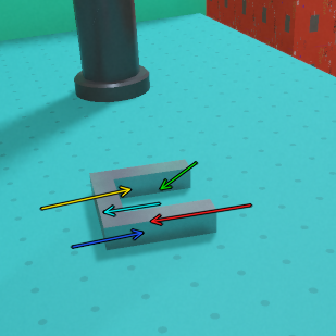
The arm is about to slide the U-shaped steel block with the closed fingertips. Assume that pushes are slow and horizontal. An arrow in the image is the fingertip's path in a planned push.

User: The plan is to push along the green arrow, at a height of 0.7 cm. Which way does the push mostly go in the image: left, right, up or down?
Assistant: left

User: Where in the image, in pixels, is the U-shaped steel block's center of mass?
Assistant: (139, 202)

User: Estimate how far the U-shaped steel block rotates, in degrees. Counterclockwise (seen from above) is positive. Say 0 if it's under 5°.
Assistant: 0
